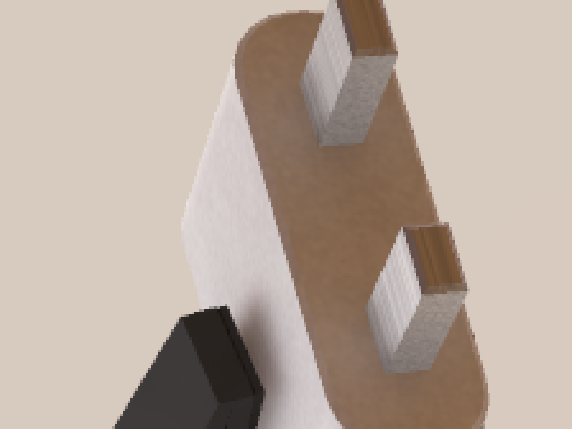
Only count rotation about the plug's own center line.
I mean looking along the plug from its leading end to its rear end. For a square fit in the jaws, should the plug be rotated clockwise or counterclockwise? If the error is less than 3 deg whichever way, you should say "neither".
Counterclockwise
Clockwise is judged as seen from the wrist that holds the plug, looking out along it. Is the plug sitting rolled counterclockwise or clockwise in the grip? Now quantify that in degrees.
Counterclockwise, 7.2 deg
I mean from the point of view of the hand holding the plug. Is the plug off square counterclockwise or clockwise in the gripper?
Counterclockwise
